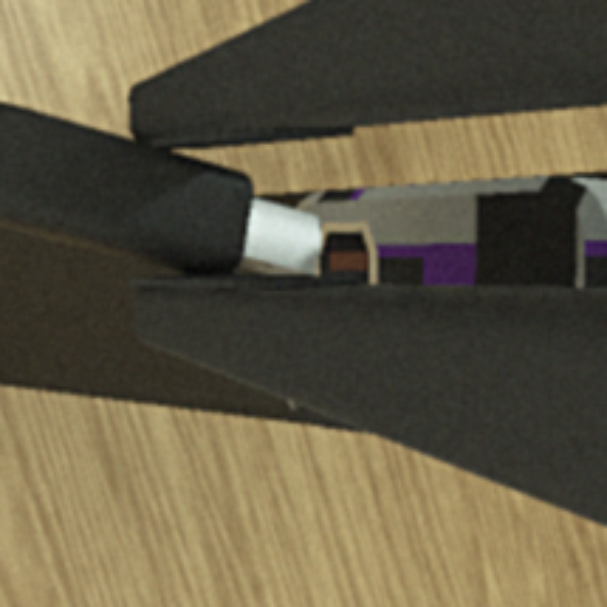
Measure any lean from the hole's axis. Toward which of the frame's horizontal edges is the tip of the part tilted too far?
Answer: Toward the bottom edge

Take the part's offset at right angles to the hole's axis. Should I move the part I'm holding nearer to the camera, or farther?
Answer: I should move it farther.

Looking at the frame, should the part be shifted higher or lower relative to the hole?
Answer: Lower

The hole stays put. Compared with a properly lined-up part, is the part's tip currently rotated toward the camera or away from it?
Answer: The tip is rotated 4° toward the camera.

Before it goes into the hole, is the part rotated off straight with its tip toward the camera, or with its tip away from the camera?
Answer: It's rotated with its tip toward the camera.
